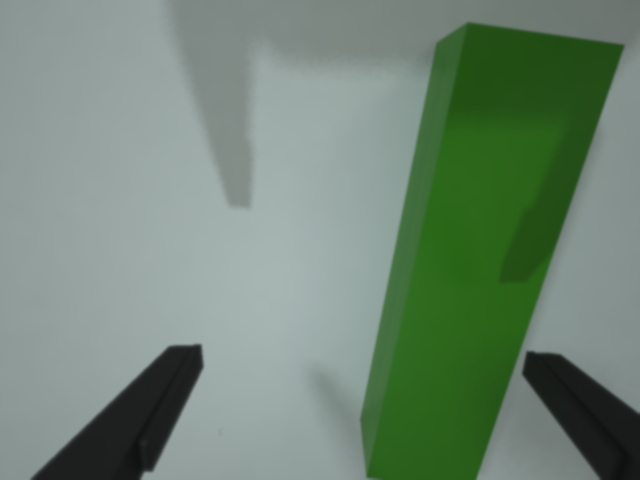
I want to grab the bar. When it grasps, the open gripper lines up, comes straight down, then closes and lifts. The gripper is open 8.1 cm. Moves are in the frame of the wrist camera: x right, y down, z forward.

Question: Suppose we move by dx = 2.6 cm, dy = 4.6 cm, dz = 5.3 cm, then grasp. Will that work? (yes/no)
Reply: yes
